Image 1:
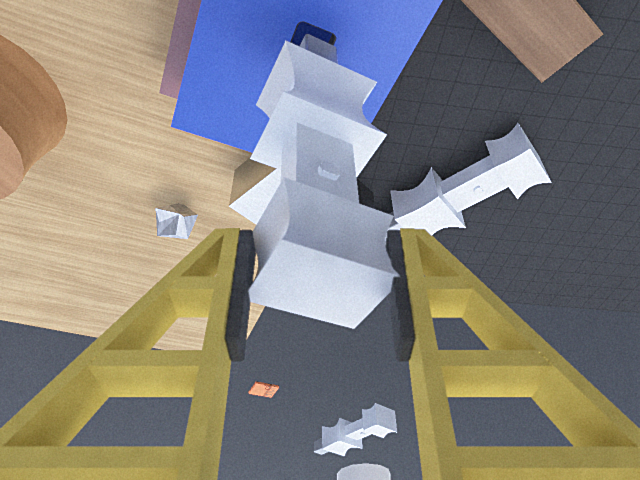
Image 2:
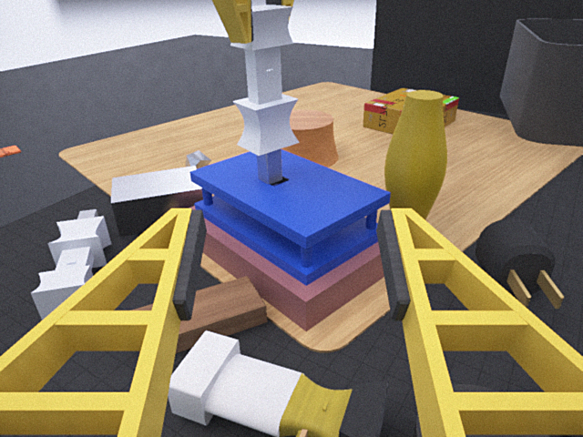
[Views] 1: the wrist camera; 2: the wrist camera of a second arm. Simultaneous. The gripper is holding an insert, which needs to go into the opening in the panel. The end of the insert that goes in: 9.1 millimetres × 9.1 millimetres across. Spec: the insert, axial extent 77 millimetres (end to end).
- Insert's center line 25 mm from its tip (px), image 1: [316, 108]

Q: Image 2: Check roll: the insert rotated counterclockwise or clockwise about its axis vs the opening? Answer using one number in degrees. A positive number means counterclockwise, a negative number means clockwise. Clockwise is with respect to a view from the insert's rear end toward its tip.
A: -4

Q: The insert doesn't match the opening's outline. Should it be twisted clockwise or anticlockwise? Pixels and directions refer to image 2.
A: anticlockwise
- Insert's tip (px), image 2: [270, 179]
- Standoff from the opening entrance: 0.2 mm
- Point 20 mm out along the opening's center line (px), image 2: [273, 141]
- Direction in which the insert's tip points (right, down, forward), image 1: [-0.02, -0.74, 0.67]
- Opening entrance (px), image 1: [310, 46]
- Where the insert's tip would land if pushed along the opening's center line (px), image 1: [314, 54]
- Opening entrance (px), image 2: [275, 179]
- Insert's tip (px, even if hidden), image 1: [314, 54]
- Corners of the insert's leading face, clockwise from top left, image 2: [258, 179], [272, 174], [282, 179], [268, 184]
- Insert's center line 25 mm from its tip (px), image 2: [267, 131]

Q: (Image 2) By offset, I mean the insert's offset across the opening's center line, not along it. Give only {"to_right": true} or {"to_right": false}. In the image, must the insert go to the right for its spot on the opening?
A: {"to_right": true}

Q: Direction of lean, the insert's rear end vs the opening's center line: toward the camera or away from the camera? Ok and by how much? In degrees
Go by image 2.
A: Toward, 1°
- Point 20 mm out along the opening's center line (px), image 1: [310, 87]
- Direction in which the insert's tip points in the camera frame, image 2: [0.03, 0.85, 0.52]

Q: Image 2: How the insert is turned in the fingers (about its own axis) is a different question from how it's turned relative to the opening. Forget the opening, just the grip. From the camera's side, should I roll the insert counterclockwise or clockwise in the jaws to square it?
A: counterclockwise

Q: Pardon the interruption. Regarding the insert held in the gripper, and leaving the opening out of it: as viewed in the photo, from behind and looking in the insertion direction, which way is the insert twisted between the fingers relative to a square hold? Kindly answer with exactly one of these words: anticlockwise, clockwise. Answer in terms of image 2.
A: clockwise
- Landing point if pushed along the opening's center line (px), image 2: [270, 179]

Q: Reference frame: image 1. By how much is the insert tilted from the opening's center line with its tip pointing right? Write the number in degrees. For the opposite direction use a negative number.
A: -1
